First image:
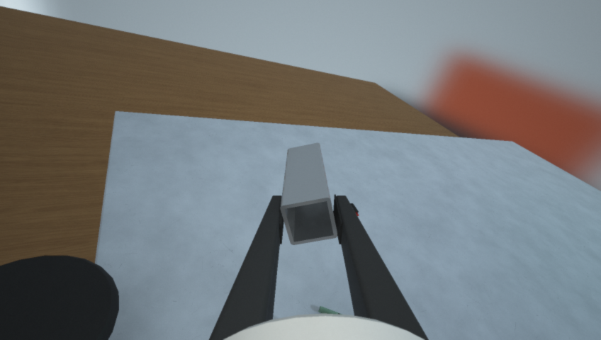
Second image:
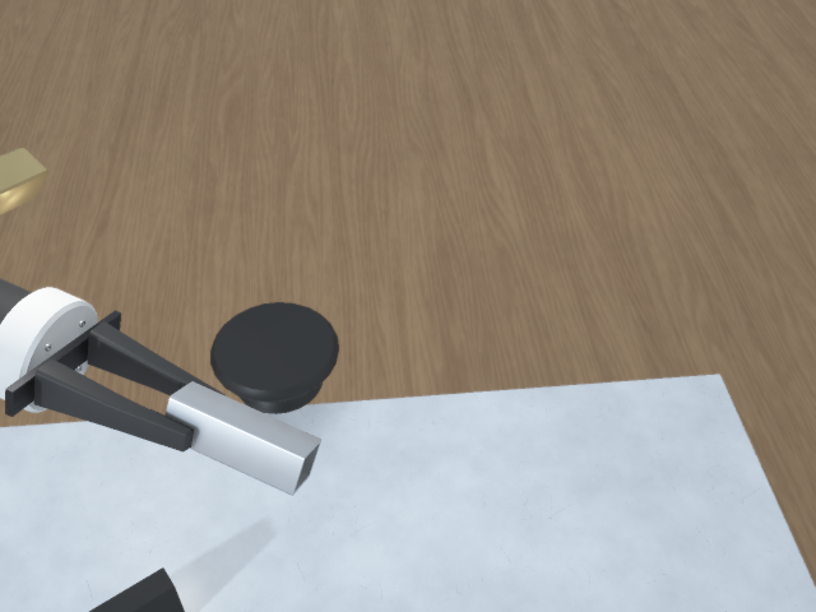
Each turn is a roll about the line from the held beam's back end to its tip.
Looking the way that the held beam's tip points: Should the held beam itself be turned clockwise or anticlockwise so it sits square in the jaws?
Clockwise
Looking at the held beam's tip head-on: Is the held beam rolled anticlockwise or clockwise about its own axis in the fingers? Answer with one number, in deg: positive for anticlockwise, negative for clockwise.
-12.1
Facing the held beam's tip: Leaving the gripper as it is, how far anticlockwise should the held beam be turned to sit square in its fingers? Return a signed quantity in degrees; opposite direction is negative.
+12.1
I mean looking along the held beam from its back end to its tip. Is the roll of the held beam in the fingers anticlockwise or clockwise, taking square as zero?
Anticlockwise
